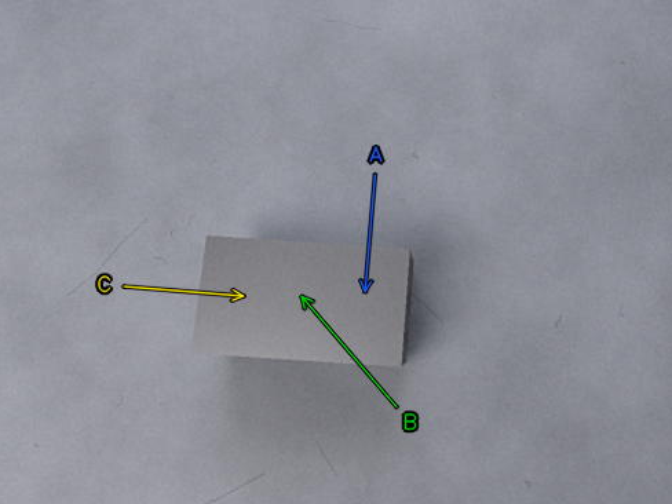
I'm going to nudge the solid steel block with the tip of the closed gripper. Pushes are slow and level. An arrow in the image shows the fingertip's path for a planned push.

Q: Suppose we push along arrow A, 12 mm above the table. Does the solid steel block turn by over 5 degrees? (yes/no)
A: yes
